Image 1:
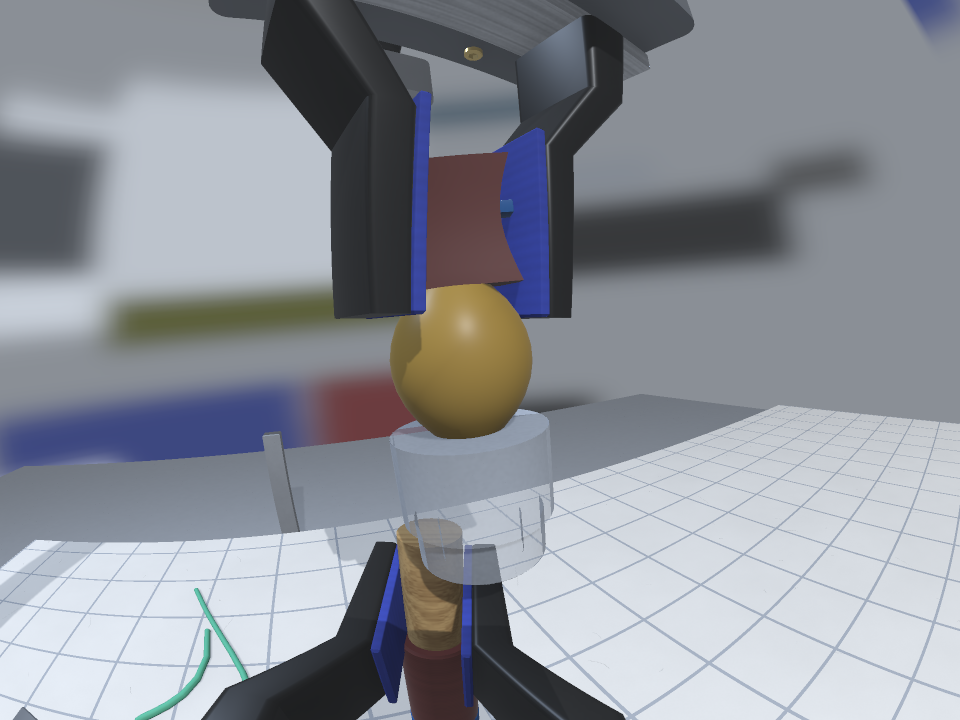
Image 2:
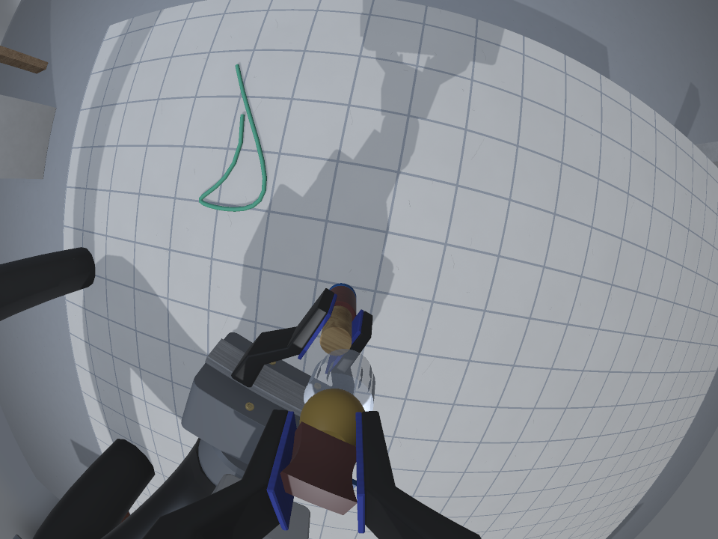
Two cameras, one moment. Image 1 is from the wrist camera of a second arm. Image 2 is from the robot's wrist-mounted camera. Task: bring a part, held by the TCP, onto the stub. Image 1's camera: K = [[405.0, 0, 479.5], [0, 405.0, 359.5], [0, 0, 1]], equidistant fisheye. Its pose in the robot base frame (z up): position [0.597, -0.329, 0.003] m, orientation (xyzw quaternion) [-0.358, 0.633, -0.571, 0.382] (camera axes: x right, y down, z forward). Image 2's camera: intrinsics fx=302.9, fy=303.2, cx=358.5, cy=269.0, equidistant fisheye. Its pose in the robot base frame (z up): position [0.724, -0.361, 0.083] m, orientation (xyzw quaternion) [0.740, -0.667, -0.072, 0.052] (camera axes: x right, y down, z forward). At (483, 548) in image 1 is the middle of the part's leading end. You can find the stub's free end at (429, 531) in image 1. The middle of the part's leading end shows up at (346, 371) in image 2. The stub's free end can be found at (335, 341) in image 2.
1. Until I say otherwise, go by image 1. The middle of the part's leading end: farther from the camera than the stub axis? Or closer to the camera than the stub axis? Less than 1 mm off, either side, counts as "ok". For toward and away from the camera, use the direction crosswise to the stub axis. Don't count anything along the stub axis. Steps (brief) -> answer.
Image 1: leading end at (483, 548), stub at (429, 531)
Image 2: leading end at (346, 371), stub at (335, 341)
Let g be the gap along the axis, d the offset away from image 1's camera, and s the offset to the right in image 1
s ≈ 10.5 mm
In image 1 it looks -3.8 mm out along the axis: 0.89 g + 0.46 d - 0.03 s = -3.8
In image 2 it looks 12.6 mm out along the axis: 0.43 g - 0.85 d + 0.31 s = 12.6
Solving: g = 1.4 mm, d = -10.3 mm
=> Closer
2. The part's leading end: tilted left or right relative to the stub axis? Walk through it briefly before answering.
Leading end at (483, 548)
50 mm back along its center line: (451, 268)
If it were straight, that would be at (479, 269)
The difference has a component of 28.8 px left
At about 6.11 px/mm, that's 28.8 / 6.11 = 4.7 mm
Its back end leans asin(4.7 / 50) = 5° that way, so its leading end points right
=> Right
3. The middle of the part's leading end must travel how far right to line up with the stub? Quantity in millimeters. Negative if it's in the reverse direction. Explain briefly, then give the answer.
Leading end at (483, 548), stub at (429, 531)
Gap along the axis ≈ 1.3 mm
Pushed straight on, it lands at (483, 554)
Its miss has a component of 53.3 px right
Scale that way ≈ 5.09 px/mm
Offset = 53.3 / 5.09 = 10.5 mm
=> -10.5
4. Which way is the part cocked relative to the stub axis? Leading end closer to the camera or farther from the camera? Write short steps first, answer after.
If it were straight, the part would be seen about 60° from end-on
It's seen about 57° from end-on
Its back end leans 60 - 57 = 3° closer to the camera, so its leading end points farther from the camera
=> Farther
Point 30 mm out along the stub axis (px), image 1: (422, 390)
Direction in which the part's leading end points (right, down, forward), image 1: [0.10, 0.99, 0.11]
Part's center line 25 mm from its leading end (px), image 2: (337, 404)
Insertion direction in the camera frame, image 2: [-0.02, -0.20, 0.98]
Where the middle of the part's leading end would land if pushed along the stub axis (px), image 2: (346, 369)
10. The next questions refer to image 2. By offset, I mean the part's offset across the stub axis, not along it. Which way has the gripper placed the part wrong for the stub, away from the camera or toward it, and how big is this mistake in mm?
Away from the camera, 13.6 mm.
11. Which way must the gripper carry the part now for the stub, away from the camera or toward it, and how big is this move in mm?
Toward the camera, 13.6 mm.
